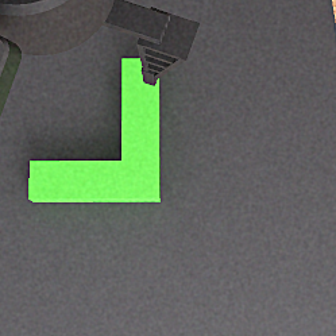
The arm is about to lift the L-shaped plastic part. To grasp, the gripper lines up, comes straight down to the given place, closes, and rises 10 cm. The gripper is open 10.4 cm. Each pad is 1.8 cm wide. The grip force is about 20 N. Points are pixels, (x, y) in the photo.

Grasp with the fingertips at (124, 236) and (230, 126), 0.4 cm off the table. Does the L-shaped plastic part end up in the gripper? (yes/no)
no
